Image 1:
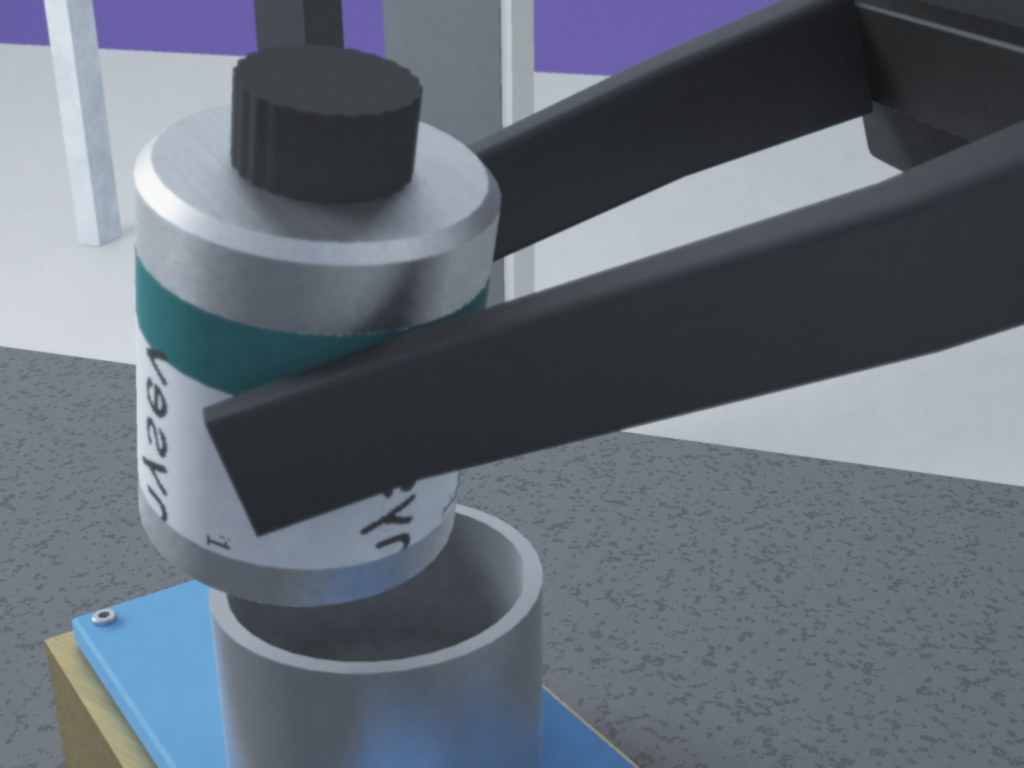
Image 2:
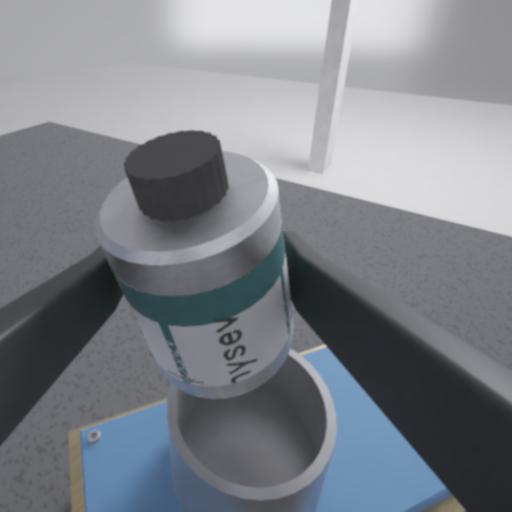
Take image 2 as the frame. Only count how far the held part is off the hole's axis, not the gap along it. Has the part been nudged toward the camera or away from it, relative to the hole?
Away from it
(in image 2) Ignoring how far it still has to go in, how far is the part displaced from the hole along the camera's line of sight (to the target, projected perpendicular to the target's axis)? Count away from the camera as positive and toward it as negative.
+11.5 mm
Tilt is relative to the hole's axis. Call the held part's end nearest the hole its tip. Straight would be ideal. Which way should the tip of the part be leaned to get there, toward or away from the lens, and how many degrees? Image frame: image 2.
Toward the lens, 7°
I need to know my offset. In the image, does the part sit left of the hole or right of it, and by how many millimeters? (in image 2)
Left of it, 10.8 mm
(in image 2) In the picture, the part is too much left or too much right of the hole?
Too much left
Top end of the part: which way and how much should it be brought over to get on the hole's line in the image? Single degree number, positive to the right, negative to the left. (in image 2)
11°
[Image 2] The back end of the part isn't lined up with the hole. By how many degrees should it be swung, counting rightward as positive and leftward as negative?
+11°
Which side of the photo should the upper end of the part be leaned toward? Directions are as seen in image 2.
The right.
